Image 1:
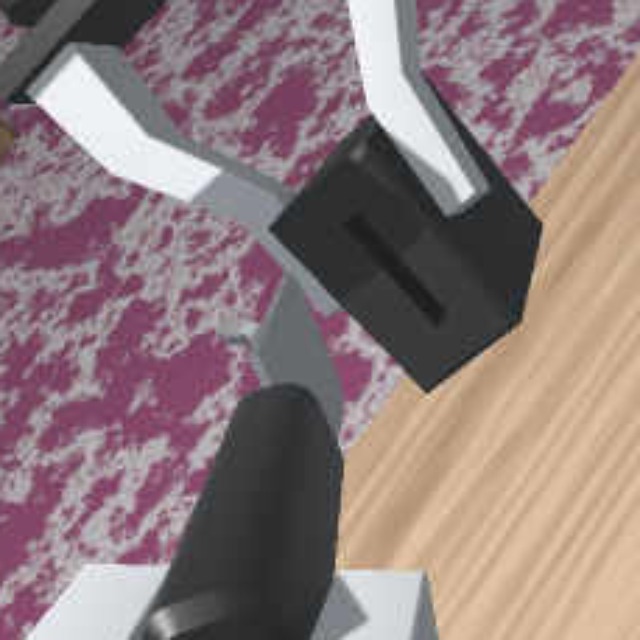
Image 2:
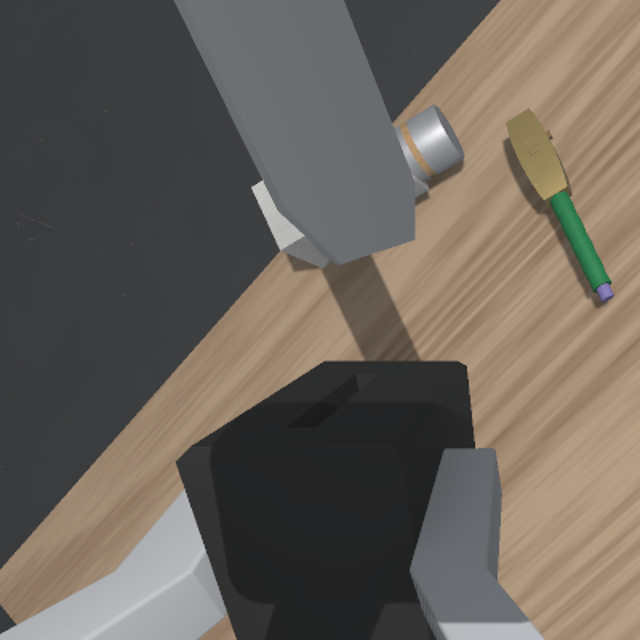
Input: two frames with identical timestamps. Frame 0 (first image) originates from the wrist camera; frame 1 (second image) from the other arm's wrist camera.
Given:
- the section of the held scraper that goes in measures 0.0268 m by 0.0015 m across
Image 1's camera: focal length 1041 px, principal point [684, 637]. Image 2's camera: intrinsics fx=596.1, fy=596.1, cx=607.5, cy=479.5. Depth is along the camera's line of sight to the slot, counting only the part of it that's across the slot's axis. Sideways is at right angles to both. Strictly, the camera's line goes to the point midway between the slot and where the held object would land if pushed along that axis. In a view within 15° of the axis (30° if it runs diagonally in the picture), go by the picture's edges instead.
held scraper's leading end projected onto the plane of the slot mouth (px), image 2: [403, 406]

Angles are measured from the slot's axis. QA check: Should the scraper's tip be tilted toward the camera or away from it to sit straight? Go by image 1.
The tip should be tilted 16° toward the camera.

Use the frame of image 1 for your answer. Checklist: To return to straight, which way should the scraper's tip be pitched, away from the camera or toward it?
The tip should be pitched 16° toward the camera.
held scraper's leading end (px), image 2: [379, 251]

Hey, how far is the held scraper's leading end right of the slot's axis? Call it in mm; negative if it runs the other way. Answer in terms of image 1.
-9.0
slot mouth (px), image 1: [398, 271]

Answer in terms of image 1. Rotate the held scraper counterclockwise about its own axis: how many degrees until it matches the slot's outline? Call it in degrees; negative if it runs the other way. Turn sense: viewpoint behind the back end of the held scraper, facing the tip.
24

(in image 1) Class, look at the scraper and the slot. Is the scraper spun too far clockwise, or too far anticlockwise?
clockwise
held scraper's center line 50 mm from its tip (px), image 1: [301, 394]
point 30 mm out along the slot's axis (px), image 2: [300, 209]

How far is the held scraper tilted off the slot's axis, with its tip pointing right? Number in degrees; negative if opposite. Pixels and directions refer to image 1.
-4

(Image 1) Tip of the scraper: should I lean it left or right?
Right.
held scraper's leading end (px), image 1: [316, 328]
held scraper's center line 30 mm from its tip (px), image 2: [275, 12]
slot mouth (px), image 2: [338, 396]
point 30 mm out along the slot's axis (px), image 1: [371, 325]
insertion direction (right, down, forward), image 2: [0.00, 0.90, 0.44]
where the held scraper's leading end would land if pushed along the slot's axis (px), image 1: [342, 285]

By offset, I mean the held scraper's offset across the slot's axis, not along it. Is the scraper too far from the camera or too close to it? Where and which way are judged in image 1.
Too far from the camera, by 10.5 mm.

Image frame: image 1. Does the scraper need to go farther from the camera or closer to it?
Closer to the camera, by 10.5 mm.
